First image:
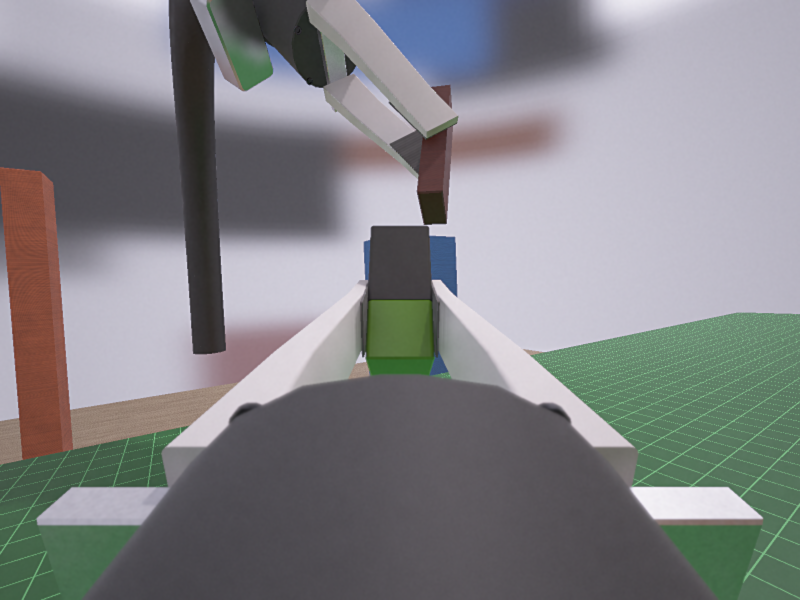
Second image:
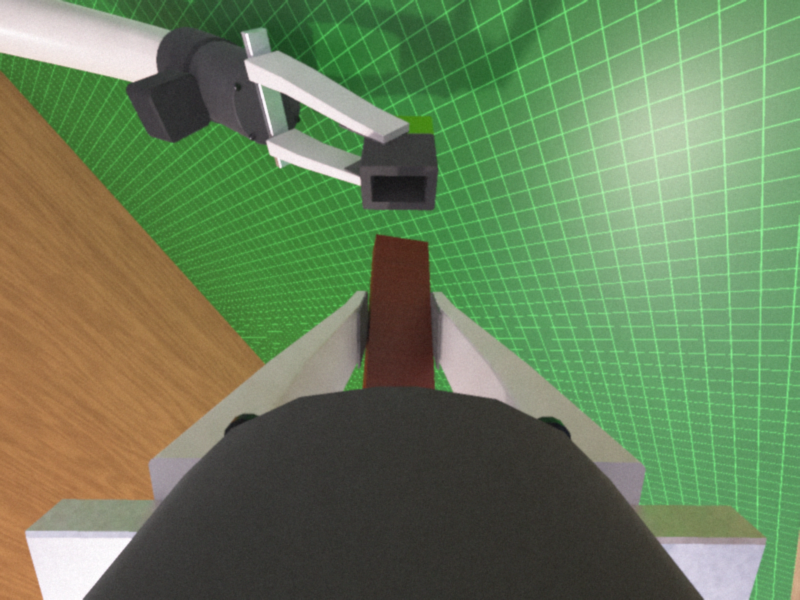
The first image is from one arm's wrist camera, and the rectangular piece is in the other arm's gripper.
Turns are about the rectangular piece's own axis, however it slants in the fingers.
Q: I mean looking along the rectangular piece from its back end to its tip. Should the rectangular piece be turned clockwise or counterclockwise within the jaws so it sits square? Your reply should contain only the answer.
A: Counterclockwise

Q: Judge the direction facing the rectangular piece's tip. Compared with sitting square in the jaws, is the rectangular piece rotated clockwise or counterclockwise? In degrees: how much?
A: Counterclockwise, 11 degrees

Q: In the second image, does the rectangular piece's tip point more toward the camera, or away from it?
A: Away
